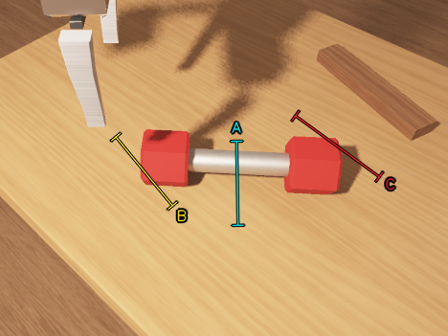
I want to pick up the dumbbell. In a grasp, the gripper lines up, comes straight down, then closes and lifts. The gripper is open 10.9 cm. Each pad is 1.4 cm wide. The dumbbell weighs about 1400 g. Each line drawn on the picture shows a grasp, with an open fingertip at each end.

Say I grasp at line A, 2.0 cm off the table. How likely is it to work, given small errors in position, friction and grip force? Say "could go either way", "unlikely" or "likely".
likely
